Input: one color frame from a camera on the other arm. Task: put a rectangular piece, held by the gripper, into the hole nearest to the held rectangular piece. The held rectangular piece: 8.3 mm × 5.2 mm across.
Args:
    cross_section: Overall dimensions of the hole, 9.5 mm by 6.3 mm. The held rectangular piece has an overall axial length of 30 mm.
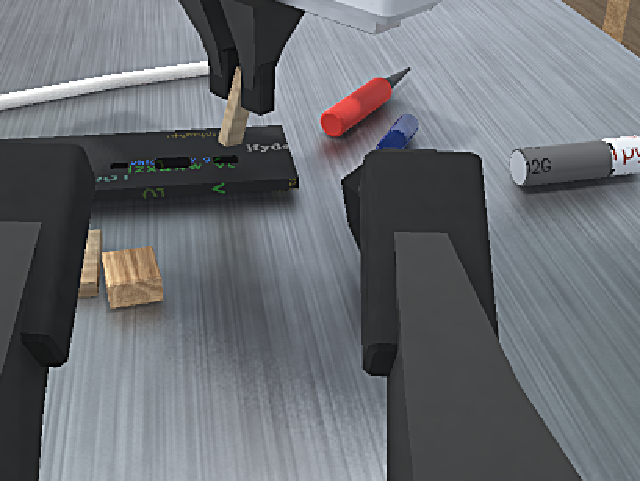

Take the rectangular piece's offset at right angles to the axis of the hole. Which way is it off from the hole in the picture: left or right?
Right
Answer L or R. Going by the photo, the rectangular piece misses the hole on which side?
R
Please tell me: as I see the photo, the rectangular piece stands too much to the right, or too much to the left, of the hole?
Too much to the right
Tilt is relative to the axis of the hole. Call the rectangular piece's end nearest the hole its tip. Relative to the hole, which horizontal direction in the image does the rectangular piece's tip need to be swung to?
Right
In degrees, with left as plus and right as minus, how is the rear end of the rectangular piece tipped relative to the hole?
-14°
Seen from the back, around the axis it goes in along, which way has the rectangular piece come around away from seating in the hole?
Counterclockwise
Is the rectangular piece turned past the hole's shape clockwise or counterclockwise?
counterclockwise
